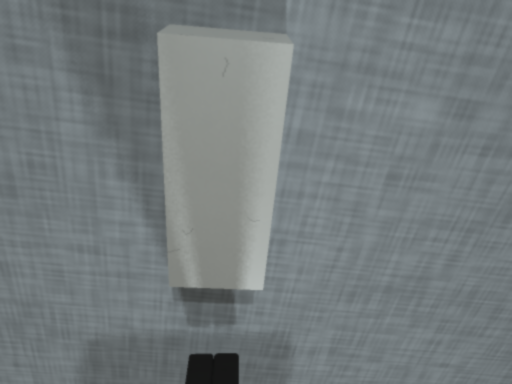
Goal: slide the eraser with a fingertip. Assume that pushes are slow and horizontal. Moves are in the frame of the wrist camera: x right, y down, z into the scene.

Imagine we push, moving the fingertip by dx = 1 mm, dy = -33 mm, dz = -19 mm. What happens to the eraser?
It slides along with almost no turn.
